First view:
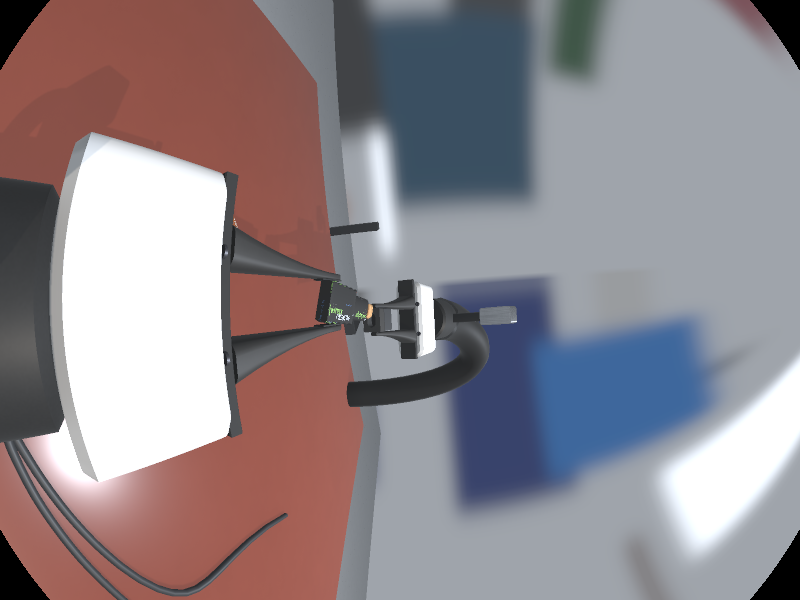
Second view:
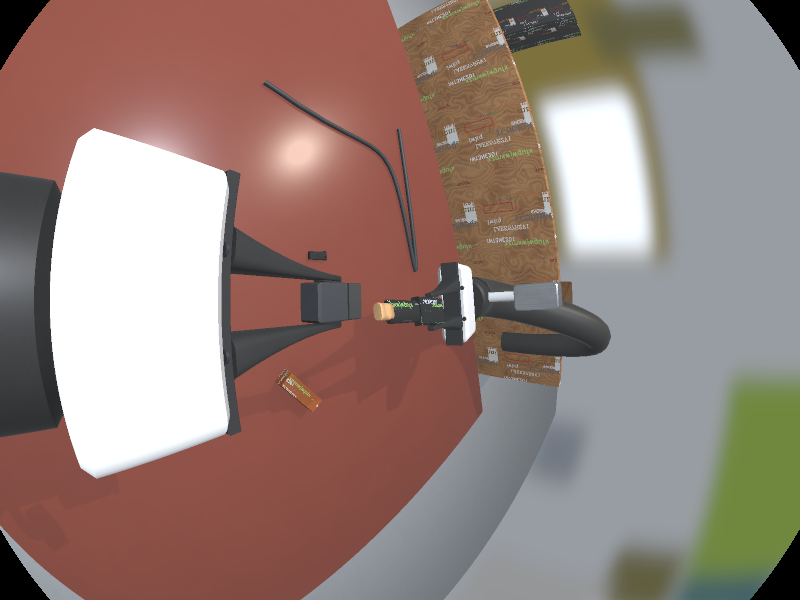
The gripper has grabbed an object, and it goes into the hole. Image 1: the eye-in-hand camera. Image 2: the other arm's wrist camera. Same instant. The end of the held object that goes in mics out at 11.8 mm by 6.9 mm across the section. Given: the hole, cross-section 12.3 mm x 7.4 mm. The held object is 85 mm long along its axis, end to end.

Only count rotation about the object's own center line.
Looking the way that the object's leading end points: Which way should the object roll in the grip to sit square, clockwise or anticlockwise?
anticlockwise

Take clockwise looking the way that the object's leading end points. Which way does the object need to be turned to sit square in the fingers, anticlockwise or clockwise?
anticlockwise
